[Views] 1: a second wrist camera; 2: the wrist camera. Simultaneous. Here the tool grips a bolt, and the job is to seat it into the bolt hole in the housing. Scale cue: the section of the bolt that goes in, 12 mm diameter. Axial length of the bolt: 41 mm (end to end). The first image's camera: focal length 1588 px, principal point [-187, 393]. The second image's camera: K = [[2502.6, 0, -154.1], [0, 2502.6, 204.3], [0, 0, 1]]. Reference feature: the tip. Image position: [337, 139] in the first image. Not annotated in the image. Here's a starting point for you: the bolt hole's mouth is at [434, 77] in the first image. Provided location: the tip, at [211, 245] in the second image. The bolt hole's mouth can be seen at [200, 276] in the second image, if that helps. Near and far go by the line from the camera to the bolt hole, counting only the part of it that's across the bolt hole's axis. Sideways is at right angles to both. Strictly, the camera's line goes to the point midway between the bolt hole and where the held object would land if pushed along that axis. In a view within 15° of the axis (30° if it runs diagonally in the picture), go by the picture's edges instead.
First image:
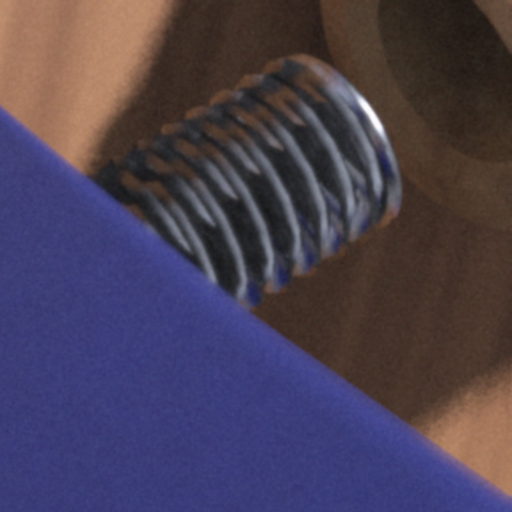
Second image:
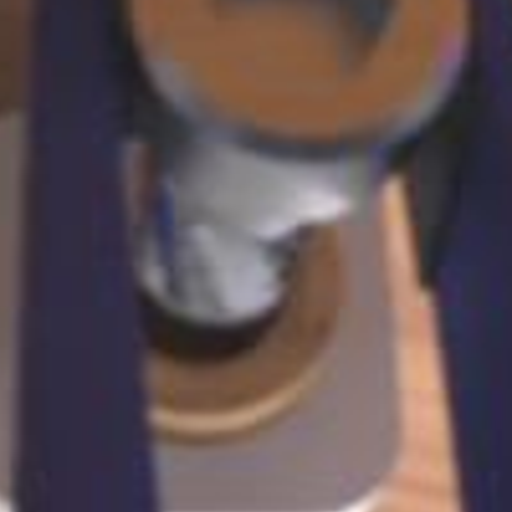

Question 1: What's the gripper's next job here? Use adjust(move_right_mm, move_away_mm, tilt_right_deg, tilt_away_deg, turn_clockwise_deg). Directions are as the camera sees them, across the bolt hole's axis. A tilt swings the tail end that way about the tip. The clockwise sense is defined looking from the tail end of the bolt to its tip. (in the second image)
adjust(0.1, 0.1, 0, 0, 0)
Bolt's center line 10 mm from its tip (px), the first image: [196, 225]
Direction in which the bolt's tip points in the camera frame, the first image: [0.85, -0.52, 0.10]
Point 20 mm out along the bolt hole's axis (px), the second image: [237, 179]
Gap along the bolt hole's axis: 7.0 mm
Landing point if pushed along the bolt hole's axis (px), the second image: [199, 276]
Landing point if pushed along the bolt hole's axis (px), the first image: [435, 79]
